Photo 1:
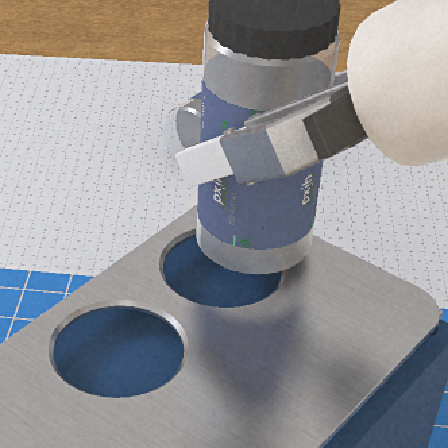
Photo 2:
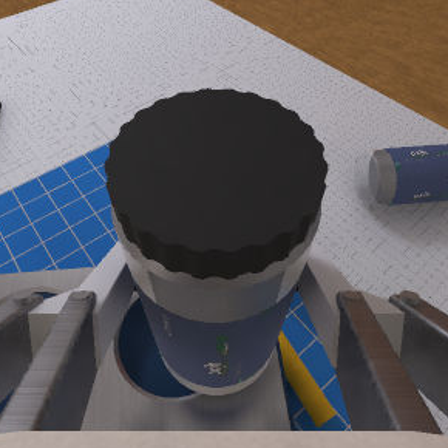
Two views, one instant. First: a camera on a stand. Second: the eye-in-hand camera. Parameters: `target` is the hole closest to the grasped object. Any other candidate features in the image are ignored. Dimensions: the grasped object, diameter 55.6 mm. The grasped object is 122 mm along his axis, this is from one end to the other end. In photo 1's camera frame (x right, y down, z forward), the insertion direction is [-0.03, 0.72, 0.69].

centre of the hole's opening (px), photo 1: (222, 264)
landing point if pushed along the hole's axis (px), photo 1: (252, 247)
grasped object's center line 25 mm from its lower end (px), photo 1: (257, 197)
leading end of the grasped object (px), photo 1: (253, 239)
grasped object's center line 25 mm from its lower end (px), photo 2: (216, 311)
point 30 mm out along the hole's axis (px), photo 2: (170, 308)
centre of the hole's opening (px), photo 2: (175, 332)
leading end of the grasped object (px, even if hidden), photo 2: (216, 331)
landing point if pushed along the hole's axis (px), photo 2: (216, 335)
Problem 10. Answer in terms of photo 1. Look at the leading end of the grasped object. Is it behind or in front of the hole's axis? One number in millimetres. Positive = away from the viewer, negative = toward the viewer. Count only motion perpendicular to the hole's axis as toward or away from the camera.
14.5
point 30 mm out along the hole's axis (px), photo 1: (225, 214)
